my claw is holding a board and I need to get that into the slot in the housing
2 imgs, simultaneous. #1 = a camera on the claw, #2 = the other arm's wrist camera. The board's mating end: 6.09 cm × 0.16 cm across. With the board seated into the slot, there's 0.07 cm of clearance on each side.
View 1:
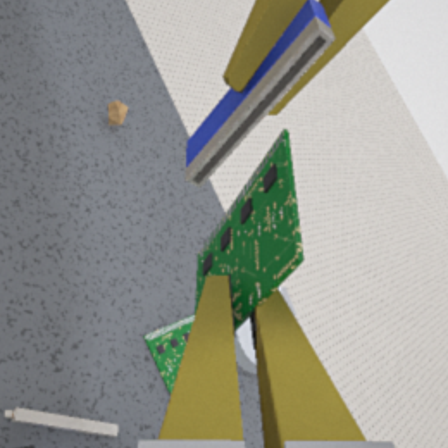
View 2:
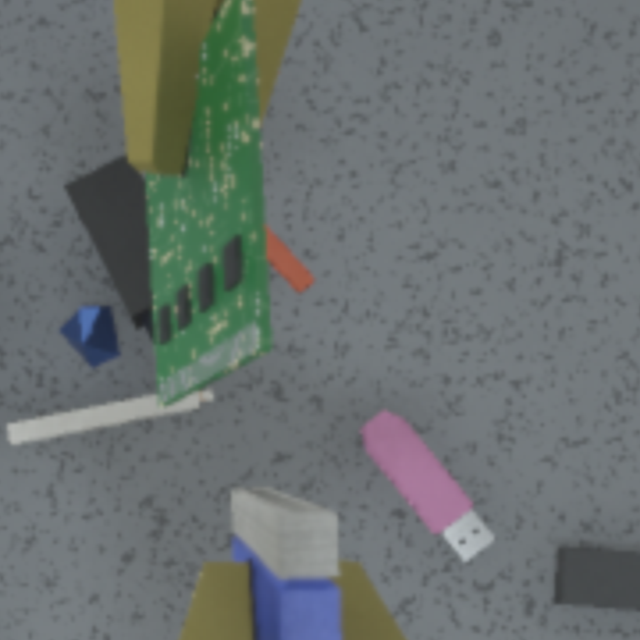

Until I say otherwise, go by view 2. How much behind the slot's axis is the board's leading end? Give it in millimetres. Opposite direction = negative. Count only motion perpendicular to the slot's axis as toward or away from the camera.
17.6

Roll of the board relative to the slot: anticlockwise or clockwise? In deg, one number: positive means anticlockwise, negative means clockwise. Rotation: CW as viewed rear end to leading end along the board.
11.8

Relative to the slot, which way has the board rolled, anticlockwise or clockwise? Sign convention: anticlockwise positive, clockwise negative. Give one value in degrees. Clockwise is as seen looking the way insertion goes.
11.8

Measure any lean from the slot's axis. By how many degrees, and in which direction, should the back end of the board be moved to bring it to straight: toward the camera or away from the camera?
4.0°, toward the camera

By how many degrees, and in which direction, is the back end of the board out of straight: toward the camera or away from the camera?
4.0°, away from the camera

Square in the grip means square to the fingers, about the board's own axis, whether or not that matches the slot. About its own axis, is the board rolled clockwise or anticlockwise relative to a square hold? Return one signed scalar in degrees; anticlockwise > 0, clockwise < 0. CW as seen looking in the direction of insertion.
-24.1

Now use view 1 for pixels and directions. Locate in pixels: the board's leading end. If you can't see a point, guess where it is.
(237, 200)

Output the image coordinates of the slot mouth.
(251, 118)

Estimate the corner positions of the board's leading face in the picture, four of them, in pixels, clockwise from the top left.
(281, 130), (286, 132), (202, 253), (198, 252)

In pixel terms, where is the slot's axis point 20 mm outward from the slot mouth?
(256, 156)

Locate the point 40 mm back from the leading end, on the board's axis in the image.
(238, 303)

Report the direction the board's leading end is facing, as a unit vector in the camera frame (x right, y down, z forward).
[0.05, -0.78, 0.63]

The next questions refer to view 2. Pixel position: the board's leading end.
(205, 384)

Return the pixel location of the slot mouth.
(272, 497)

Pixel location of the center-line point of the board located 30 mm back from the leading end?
(194, 188)

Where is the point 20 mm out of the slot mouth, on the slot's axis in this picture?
(267, 349)

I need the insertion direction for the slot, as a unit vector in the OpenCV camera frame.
[0.04, 1.00, 0.08]

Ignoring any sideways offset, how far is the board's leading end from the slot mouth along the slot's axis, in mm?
16.7 mm

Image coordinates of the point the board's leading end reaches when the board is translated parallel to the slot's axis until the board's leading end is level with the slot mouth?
(209, 493)

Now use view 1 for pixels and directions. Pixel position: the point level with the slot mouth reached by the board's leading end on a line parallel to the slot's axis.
(234, 168)

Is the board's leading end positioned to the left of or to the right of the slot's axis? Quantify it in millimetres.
Left, 6.9 mm
